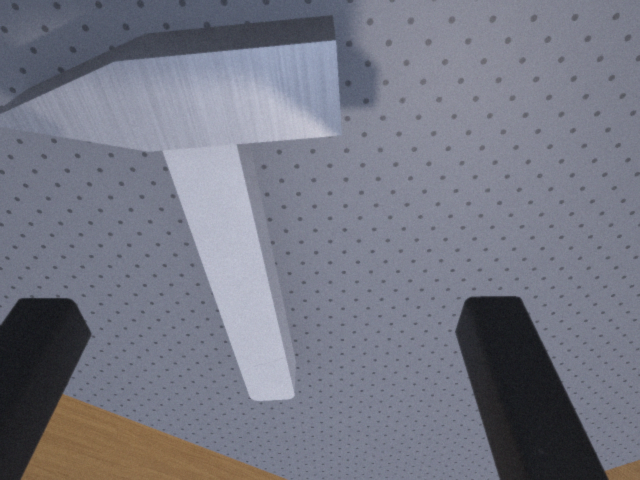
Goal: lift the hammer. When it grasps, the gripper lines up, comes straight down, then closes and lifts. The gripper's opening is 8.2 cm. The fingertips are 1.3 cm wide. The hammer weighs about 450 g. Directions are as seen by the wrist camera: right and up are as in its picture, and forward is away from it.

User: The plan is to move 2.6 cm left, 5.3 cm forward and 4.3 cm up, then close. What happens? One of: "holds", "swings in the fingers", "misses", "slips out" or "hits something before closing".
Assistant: holds

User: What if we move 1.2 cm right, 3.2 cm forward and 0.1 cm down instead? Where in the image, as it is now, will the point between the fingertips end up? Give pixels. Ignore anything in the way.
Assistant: [326, 301]

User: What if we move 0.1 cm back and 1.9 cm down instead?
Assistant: [271, 404]

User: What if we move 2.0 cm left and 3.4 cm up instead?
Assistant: [178, 162]

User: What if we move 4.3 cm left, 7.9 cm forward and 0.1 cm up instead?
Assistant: [185, 279]
